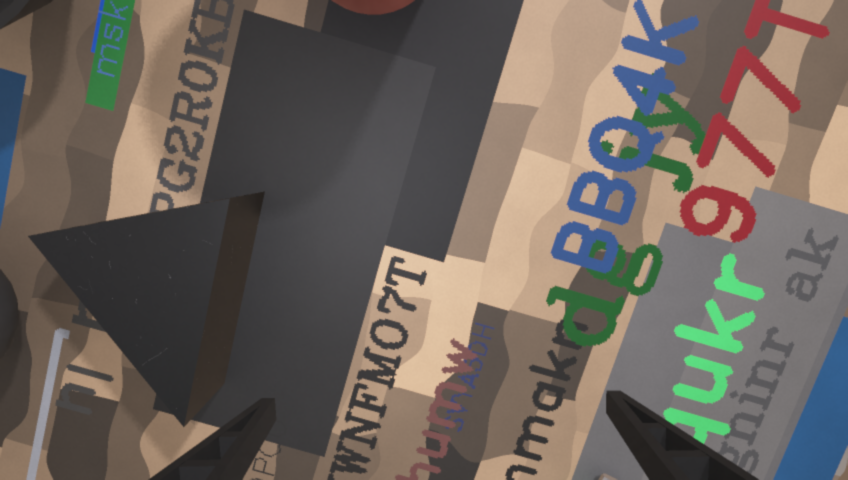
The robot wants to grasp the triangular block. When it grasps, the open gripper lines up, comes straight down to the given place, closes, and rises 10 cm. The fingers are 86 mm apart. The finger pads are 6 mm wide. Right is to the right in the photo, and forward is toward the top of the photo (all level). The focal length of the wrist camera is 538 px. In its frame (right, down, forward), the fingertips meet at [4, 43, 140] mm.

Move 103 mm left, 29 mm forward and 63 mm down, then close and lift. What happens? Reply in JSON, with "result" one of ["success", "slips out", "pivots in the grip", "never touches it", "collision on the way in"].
{"result": "success"}
